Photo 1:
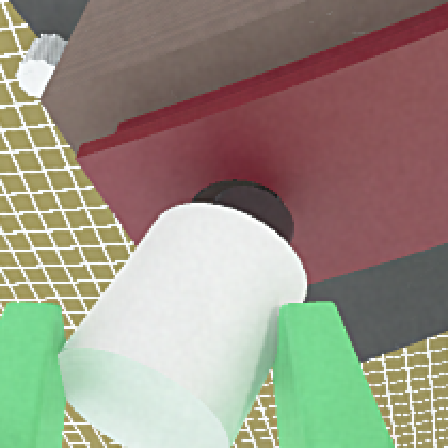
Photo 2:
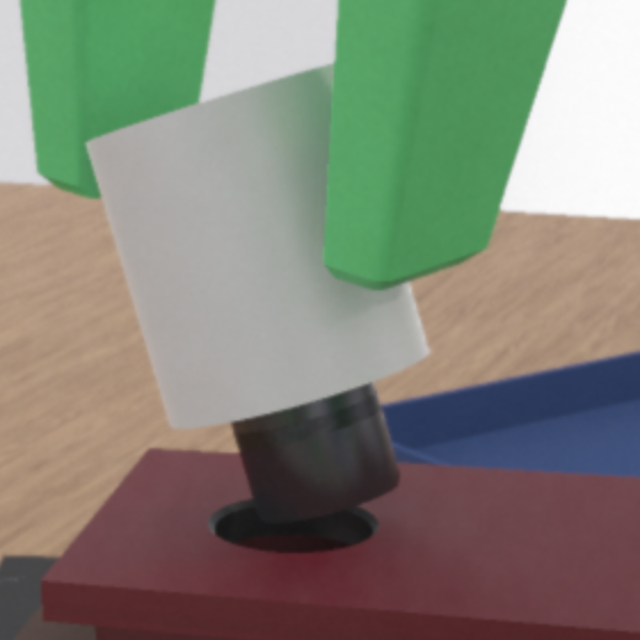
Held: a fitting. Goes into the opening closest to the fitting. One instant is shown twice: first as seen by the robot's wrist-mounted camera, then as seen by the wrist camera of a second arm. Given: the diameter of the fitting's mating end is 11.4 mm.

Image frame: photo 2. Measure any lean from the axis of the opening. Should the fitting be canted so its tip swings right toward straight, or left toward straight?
Left
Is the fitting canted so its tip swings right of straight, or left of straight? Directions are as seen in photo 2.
Right
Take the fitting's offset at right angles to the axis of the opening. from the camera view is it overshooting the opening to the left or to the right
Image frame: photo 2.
to the right
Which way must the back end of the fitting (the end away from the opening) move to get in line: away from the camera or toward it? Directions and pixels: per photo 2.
Toward it
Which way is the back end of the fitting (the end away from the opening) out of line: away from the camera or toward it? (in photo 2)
Away from the camera
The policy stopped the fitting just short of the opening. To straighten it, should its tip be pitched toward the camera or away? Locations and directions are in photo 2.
Its tip should be pitched away from the camera.
